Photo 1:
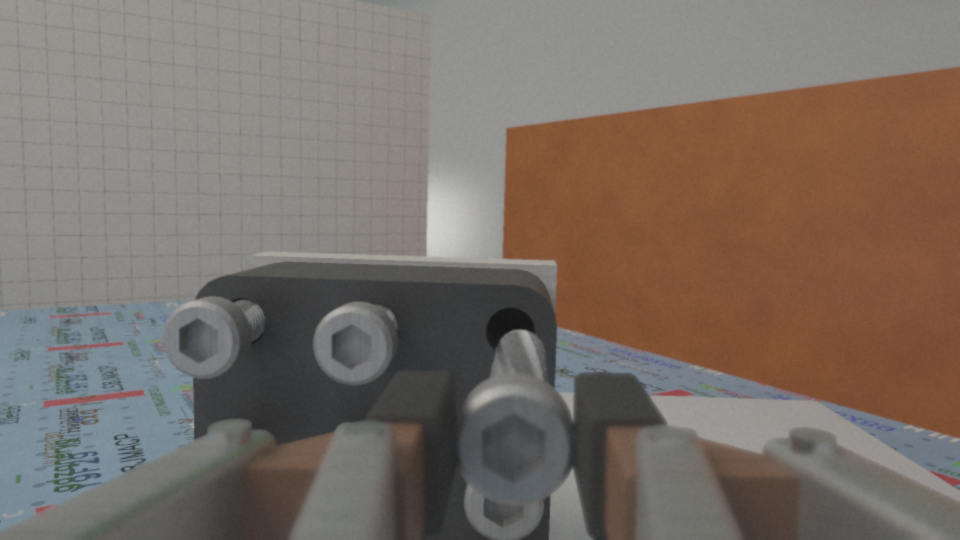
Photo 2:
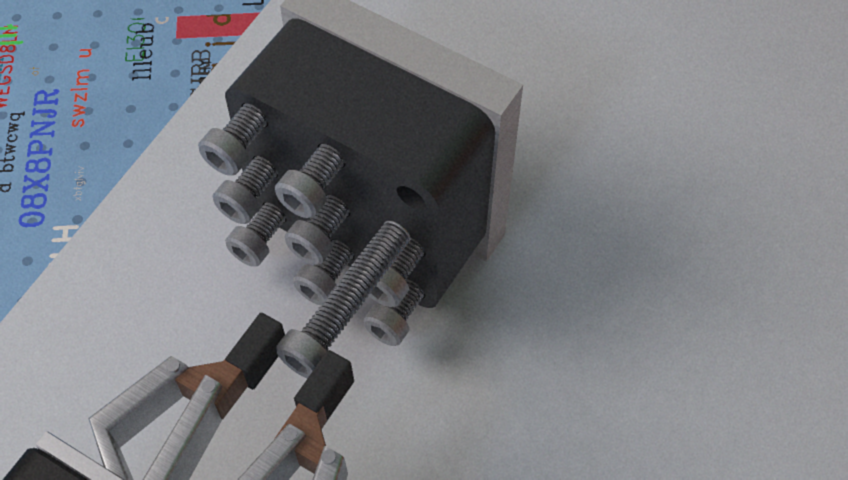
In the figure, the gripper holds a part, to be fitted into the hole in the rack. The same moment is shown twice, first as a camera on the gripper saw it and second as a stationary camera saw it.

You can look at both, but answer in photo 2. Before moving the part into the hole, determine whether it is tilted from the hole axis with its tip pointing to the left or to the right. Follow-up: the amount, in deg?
right, 1°
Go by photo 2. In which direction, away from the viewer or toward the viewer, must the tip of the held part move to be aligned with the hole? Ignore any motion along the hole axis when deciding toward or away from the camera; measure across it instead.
toward
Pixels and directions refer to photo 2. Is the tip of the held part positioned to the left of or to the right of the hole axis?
right
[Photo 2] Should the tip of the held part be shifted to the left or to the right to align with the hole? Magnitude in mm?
left, 3.3 mm
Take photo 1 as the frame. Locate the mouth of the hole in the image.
(510, 332)
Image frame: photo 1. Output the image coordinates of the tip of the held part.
(520, 352)
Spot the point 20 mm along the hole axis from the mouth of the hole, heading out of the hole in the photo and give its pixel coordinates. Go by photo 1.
(509, 348)
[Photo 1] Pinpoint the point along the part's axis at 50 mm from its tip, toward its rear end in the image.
(515, 417)
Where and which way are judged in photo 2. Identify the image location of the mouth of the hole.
(411, 198)
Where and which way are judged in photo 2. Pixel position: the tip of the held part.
(397, 231)
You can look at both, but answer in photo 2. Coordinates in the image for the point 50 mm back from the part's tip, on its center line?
(319, 333)
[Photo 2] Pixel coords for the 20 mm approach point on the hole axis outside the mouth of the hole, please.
(382, 237)
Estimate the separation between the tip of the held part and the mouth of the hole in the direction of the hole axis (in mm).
13.6 mm
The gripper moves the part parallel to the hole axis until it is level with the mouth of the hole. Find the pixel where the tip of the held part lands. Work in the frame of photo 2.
(417, 204)
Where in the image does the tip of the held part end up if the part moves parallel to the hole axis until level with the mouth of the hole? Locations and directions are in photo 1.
(520, 341)
